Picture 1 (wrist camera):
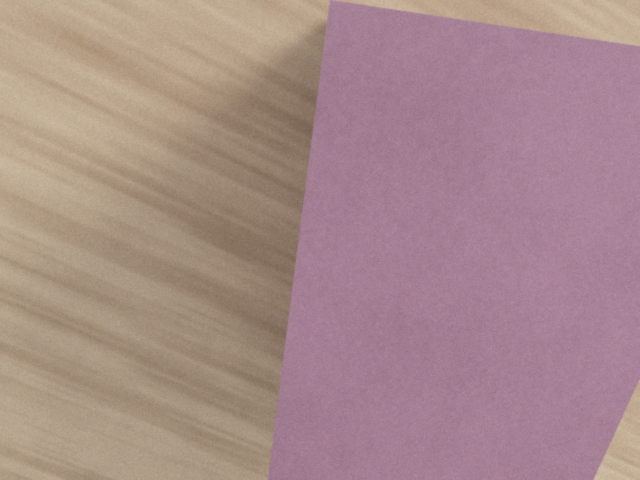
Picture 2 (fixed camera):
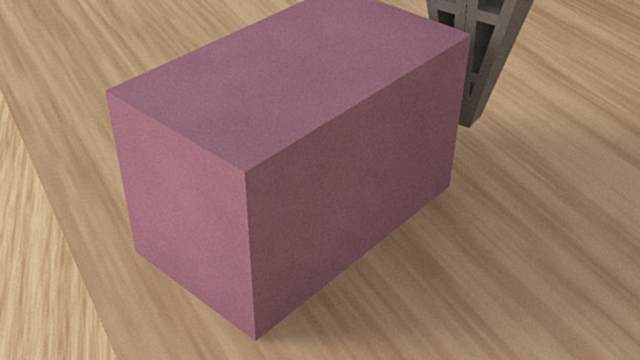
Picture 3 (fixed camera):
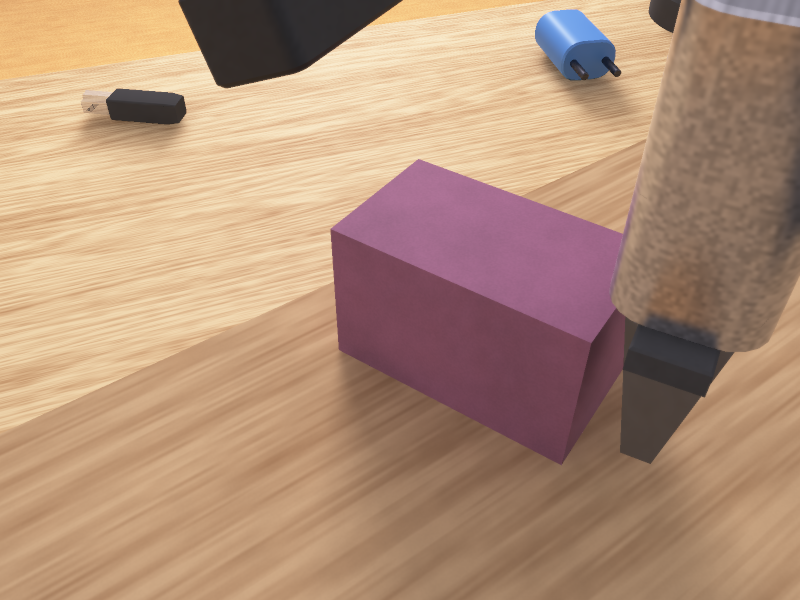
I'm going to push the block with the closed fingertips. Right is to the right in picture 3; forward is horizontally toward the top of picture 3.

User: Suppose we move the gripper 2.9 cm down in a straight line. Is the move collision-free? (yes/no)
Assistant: no
